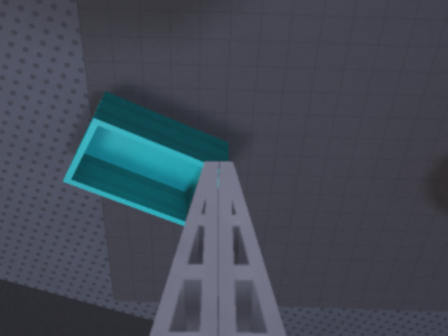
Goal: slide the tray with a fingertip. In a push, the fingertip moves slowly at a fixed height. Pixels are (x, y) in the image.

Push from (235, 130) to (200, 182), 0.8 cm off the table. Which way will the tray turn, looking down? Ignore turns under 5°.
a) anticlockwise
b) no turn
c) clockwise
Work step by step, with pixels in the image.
In the image, it goes mostly down.
The center of mass is at (149, 157).
The push's line passes right of the center of mass.
Pushing down, right of the center of mass, turns it clockwise.
Answer: c
